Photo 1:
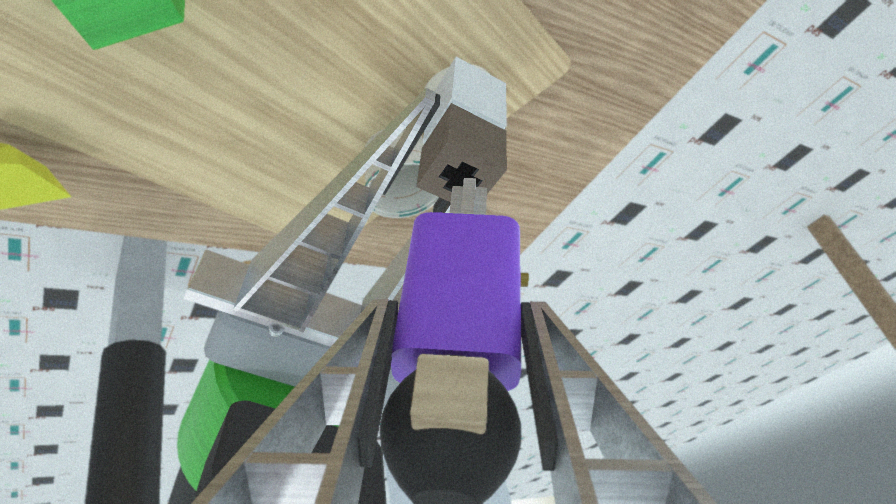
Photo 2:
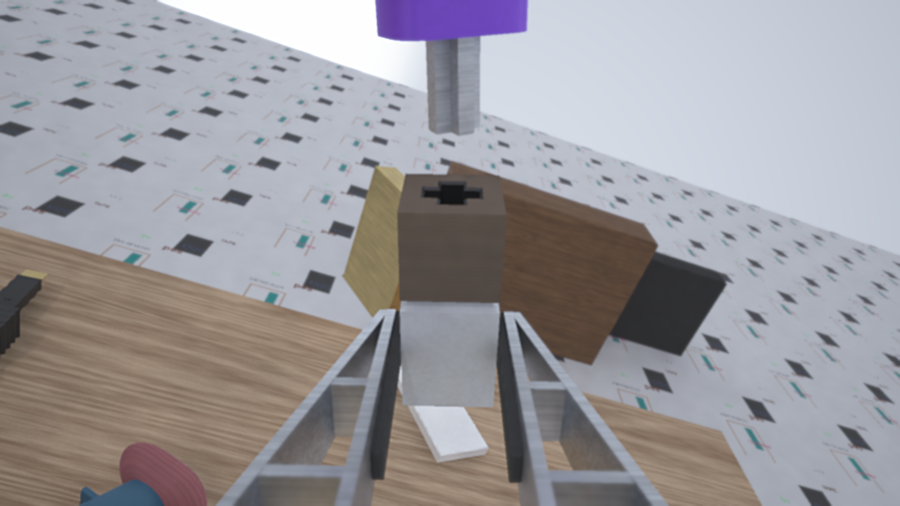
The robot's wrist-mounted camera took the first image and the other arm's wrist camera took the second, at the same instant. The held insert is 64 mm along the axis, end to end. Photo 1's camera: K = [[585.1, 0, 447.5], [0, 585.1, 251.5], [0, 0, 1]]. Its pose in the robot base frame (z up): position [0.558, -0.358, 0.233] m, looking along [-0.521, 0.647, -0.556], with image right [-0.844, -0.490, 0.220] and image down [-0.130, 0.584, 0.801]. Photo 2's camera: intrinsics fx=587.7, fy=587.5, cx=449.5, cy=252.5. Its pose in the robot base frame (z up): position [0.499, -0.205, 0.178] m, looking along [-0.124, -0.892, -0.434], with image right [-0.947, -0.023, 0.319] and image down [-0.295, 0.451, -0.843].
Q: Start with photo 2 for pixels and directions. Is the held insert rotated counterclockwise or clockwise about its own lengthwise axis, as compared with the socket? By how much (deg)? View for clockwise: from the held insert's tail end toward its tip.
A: 29° counterclockwise

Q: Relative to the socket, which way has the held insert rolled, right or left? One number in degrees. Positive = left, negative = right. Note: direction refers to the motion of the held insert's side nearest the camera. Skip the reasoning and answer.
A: -29

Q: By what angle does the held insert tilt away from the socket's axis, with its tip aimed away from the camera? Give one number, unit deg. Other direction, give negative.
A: -2

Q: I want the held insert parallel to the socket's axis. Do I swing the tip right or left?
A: left

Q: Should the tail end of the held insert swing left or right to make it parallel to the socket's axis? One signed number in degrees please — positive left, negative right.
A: -2

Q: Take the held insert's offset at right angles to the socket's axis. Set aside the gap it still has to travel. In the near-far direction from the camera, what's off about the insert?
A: It's too far from the camera.
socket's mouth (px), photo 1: (460, 178)
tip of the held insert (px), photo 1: (469, 191)
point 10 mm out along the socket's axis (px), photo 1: (458, 210)
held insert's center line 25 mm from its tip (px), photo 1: (462, 280)
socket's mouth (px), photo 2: (452, 192)
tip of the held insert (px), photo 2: (454, 129)
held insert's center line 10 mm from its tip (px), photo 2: (453, 58)
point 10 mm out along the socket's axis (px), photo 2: (453, 125)
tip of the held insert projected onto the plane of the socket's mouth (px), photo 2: (453, 181)
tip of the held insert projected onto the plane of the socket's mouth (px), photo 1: (471, 166)

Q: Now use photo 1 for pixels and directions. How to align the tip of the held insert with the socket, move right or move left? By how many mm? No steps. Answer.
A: 2 mm left

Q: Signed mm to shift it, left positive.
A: 2 mm
